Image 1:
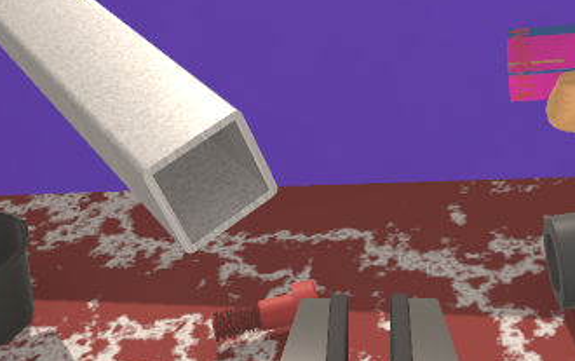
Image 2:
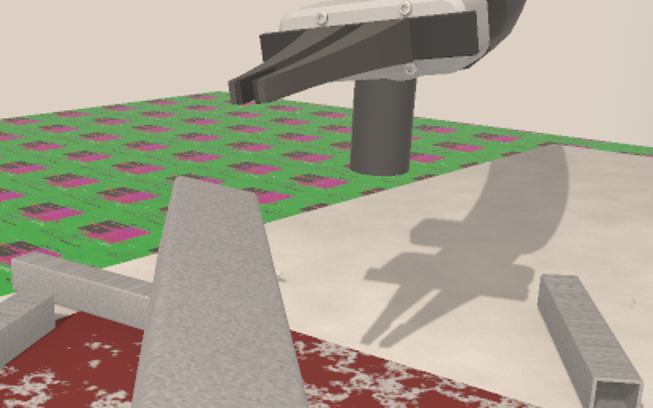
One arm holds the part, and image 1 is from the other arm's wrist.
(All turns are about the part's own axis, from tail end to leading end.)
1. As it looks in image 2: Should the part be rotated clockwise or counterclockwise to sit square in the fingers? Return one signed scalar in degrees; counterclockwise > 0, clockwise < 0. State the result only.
13
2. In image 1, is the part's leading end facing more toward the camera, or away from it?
Toward
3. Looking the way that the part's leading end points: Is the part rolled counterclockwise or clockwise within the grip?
Clockwise
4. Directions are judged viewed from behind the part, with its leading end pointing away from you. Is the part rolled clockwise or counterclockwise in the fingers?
Clockwise
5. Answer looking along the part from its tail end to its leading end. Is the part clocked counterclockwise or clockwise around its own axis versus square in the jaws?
Clockwise
